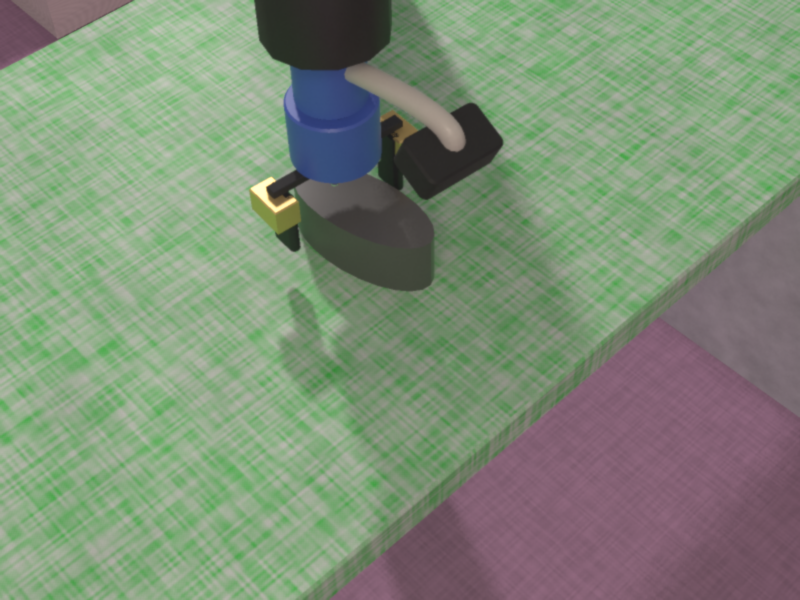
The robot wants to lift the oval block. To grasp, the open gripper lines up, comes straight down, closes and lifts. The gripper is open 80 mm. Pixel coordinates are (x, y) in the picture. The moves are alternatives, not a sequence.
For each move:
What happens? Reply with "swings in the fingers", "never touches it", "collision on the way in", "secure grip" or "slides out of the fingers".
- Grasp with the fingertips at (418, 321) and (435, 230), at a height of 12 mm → slides out of the fingers
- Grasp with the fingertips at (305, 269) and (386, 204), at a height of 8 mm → secure grip
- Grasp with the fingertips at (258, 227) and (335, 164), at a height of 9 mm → slides out of the fingers
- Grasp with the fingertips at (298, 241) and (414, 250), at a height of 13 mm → collision on the way in
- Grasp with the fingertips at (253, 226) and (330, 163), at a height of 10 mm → slides out of the fingers
